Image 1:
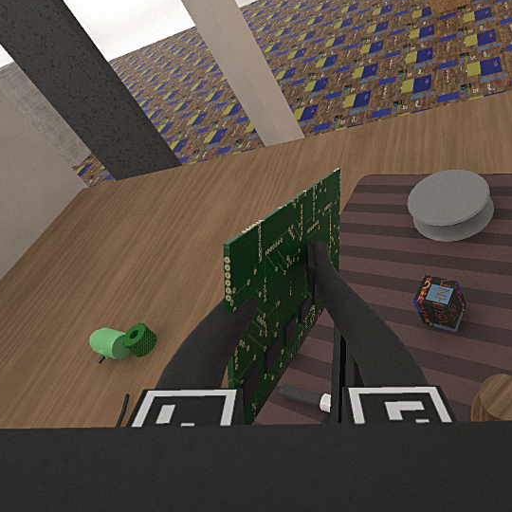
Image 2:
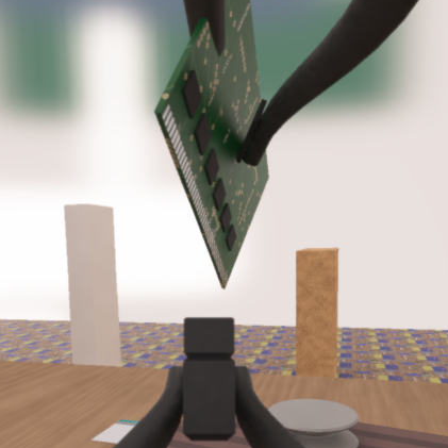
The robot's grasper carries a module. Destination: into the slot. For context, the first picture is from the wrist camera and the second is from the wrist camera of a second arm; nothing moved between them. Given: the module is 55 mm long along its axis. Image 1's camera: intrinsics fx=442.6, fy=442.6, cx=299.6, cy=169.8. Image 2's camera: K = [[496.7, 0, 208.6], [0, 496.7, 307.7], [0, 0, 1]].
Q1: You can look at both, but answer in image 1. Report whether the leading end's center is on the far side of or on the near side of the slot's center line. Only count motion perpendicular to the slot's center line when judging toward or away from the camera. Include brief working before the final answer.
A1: Image 1: leading end at [299, 344], slot at [341, 410]
Image 2: leading end at [199, 226], slot at [209, 339]
Let g be the gap along the axis, d the offset away from image 1's camera, and s the offset to the right in image 1
s ≈ -3.5 mm
In image 1 it looks 24.4 mm out along the axis: 0.72 g + 0.69 d + 0.01 s = 24.4
In image 2 it looks 34.9 mm out along the axis: 1.0 g - 0.08 d - 0.03 s = 34.9
Solving: g = 34.7 mm, d = -0.8 mm
Final answer: Near side
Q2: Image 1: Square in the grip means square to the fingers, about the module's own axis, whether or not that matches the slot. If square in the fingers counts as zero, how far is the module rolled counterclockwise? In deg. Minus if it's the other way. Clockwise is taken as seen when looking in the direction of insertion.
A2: -21
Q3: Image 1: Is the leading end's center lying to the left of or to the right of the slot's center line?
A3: Left
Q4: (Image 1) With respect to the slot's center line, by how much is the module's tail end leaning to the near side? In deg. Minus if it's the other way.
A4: 0
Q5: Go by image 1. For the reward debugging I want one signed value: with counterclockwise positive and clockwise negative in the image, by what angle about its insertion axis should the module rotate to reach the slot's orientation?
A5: 12°
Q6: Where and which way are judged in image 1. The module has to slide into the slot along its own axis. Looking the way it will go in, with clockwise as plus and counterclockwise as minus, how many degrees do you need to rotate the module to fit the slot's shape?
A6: -12°
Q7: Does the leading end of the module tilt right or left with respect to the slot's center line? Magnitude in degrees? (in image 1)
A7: 23° left
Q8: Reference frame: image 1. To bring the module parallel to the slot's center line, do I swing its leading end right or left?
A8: Right
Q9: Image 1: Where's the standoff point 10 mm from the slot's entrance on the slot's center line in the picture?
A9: [332, 390]
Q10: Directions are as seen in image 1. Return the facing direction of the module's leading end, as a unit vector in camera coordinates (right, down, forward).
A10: [0.00, 0.98, 0.19]
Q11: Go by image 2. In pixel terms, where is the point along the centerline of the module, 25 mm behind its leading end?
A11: [227, 161]
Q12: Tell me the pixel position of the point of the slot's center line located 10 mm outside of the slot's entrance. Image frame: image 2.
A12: [209, 307]
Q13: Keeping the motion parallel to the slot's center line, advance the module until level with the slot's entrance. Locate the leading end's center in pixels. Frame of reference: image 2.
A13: [199, 339]
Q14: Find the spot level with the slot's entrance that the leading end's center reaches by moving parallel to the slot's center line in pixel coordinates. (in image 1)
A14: [334, 416]
